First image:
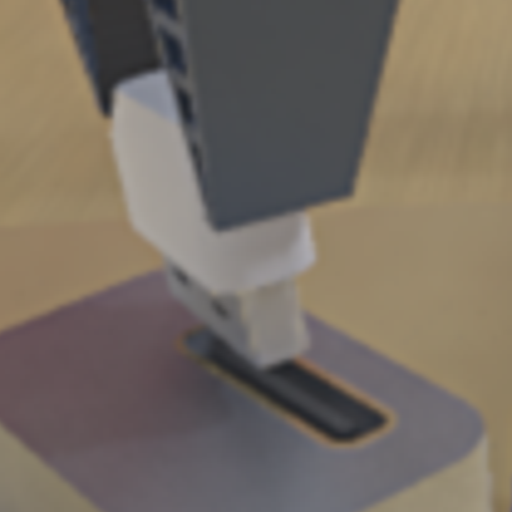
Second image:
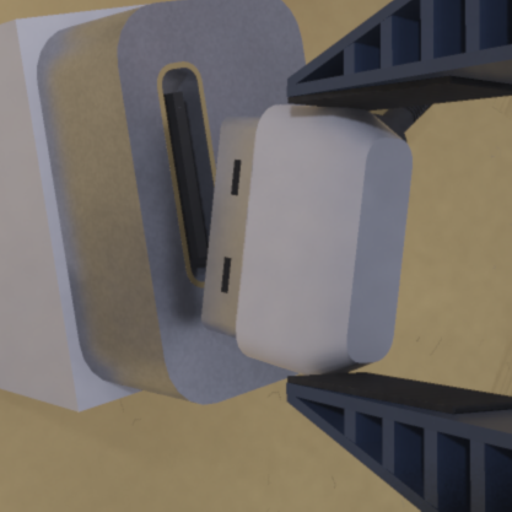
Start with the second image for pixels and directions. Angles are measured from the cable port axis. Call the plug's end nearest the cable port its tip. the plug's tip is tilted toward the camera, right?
yes
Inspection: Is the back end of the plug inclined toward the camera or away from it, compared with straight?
The back end is inclined 2° away from the camera.
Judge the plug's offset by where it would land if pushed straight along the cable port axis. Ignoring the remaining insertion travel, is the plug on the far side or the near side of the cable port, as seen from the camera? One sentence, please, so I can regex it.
It is on the far side.
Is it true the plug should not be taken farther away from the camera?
Yes
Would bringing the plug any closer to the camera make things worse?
No
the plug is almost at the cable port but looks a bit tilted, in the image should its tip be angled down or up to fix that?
its tip should be angled down.
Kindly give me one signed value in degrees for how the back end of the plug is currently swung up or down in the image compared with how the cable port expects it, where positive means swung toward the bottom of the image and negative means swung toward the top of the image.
+7°
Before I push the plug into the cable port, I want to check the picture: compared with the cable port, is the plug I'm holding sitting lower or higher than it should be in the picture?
lower
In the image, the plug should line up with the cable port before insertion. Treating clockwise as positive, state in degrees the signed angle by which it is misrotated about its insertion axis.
+12°
